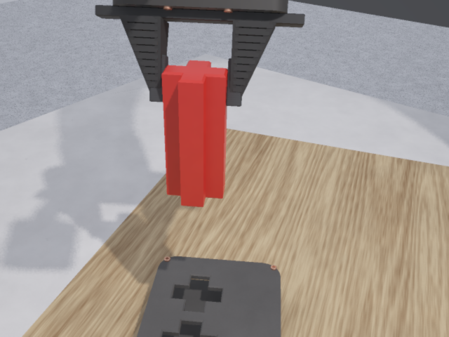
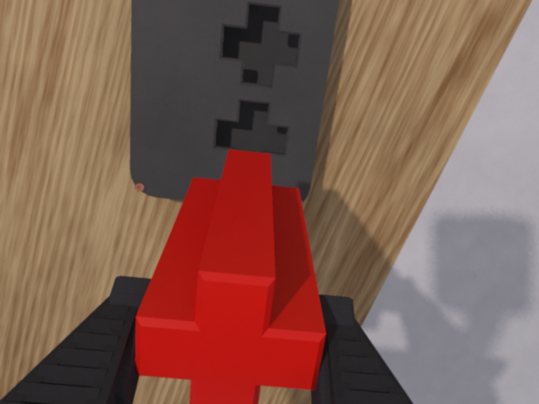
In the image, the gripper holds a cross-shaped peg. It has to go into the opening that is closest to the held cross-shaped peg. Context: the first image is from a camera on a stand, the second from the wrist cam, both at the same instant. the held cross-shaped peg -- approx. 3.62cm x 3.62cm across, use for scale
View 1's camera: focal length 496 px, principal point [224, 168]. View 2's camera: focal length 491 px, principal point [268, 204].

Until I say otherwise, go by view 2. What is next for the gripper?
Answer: It's lined up and straight, so push it straight in.
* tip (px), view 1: [196, 192]
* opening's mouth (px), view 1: [197, 292]
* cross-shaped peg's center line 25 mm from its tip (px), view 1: [196, 158]
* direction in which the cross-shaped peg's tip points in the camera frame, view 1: [-0.02, 0.87, 0.50]
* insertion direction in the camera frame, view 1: [-0.02, 0.86, 0.51]
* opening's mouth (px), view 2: [250, 137]
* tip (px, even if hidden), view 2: [244, 200]
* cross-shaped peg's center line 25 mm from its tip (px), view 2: [241, 231]
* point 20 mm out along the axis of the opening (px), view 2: [249, 148]
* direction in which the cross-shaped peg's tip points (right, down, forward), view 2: [-0.01, -0.38, 0.93]
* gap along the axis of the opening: 88.9 mm
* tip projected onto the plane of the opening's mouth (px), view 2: [251, 137]
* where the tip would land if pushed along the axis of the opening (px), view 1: [197, 292]
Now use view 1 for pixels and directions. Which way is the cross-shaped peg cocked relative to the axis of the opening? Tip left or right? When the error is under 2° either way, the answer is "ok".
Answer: ok
